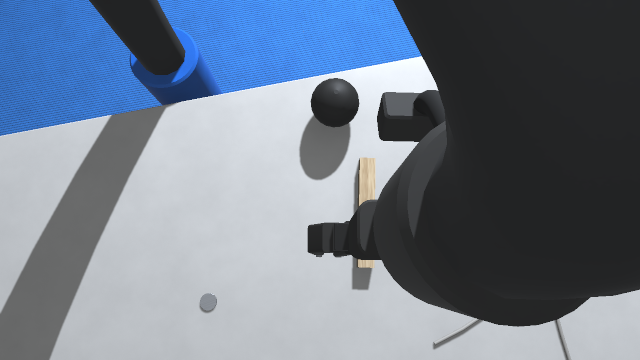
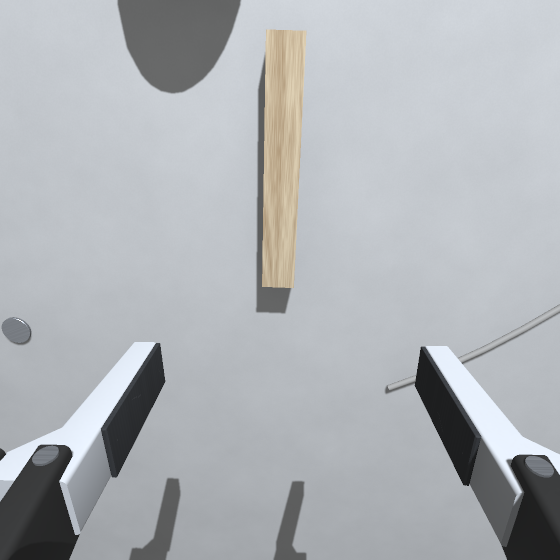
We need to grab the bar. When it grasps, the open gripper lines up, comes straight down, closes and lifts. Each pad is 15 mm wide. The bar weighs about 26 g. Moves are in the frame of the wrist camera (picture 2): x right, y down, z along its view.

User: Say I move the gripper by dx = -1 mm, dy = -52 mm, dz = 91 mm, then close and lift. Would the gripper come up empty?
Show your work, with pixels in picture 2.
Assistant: Open fingertips: (211, 236) and (356, 237)
Their height above the table: 19 mm
Way in: clear.
Between the pads: nothing. They close 2 mm short of it.
Answer: Yes.

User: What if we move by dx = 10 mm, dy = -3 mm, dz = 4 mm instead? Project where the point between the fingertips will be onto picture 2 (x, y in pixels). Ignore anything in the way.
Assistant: (320, 351)

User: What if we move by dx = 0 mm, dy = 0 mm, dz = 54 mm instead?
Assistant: (286, 338)
